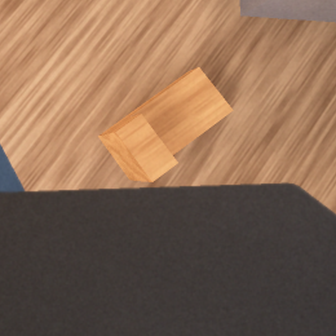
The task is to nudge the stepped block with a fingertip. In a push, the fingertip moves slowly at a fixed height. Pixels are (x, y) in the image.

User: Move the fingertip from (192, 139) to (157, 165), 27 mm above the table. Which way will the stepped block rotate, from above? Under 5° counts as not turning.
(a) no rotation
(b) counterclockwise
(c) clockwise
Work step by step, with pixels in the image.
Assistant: In the image, it goes mostly left.
The center of mass is at (158, 129). Projected to the push's height, it's at (165, 127).
The push's line passes below the center of mass.
Pushing left, below the center of mass, turns it clockwise.
Answer: c
